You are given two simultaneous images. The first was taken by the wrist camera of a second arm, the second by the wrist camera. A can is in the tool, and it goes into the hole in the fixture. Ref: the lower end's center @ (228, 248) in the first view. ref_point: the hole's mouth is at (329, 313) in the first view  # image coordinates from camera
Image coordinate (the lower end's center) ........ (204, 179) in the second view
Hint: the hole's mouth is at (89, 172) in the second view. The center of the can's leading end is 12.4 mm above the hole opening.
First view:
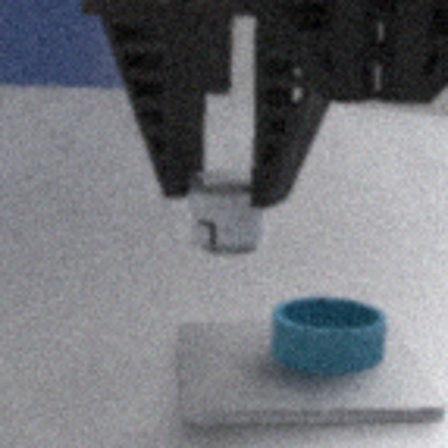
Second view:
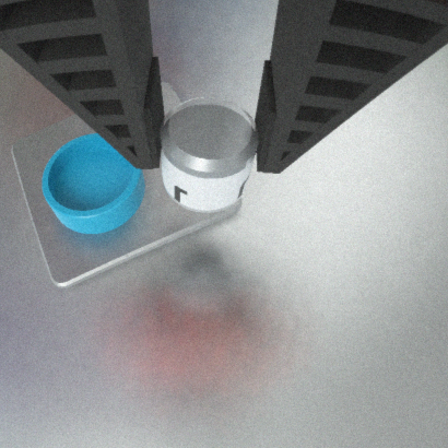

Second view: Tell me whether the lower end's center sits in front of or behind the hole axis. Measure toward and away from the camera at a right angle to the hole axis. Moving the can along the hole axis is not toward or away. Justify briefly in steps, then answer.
The second view: lower end at (204, 179), hole at (89, 172)
The first view: lower end at (228, 248), hole at (329, 313)
Let g be the gap along the axis, d the offset away from the second view's camera, and s the offset to the right in the second view
s ≈ 33.3 mm
In the second view it looks -14.2 mm out along the axis: 0.6 g + 0.78 d - 0.16 s = -14.2
In the first view it looks 18.6 mm out along the axis: 0.95 g - 0.32 d + 0.01 s = 18.6
Solving: g = 12.2 mm, d = -20.8 mm
So: In front
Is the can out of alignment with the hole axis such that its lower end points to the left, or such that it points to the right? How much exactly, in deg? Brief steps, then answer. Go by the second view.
Lower end at (204, 179)
20 mm back along its center line: (209, 135)
If it were straight, that would be at (205, 135)
The difference has a component of 3.8 px to the right
At about 4.15 px/mm, that's 3.8 / 4.15 = 0.9 mm
Its tail end leans asin(0.9 / 20) = 3° that way, so its lower end points to the left
So: Left, 3°
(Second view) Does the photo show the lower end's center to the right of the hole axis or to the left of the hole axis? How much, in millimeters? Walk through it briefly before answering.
Lower end at (204, 179), hole at (89, 172)
Gap along the axis ≈ 12.4 mm
Pushed straight in, it lands at (204, 201)
Its miss has a component of 105.6 px to the right
Scale that way ≈ 3.18 px/mm
Offset = 105.6 / 3.18 = 33.2 mm
So: Right, 33.2 mm
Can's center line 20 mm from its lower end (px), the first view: (227, 184)
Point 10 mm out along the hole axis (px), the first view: (332, 280)
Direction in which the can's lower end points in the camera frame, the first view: [-0.02, 0.93, 0.38]
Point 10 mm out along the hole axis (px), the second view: (82, 154)
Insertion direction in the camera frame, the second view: [0.00, 0.28, 0.96]
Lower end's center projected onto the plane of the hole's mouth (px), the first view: (227, 286)
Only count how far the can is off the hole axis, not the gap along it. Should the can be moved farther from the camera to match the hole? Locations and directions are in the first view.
No
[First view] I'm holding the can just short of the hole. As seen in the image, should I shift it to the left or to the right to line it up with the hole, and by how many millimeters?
To the right, 31.5 mm
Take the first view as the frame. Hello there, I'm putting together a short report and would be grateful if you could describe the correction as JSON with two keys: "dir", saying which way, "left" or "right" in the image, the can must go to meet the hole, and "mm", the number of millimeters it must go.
{"dir": "right", "mm": 31.5}
